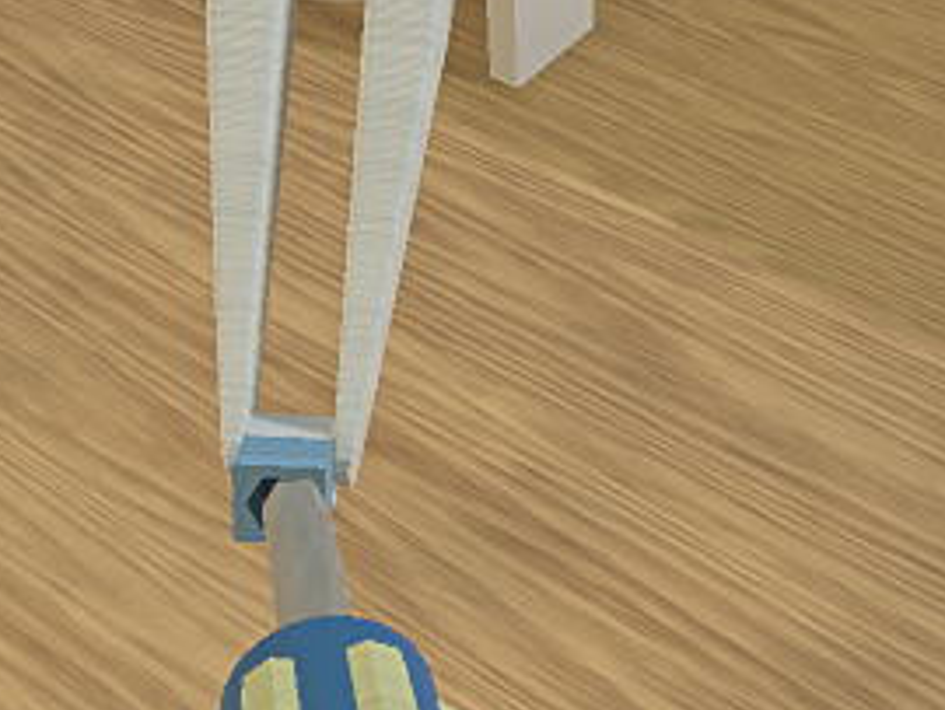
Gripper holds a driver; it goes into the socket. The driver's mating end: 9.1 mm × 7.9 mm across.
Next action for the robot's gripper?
Swing the driver's tail end 11° left, pivoting on its leading end. Move the driver 0.0022 m left and 0.0040 m away from the camera. Then guide it straight in.
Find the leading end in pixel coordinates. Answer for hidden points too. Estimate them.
[294, 504]
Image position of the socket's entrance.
[278, 504]
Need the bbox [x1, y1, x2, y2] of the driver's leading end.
[267, 481, 321, 527]
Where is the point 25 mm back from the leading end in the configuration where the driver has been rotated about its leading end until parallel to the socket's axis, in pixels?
[272, 581]
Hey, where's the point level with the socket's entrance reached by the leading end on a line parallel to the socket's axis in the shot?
[300, 484]
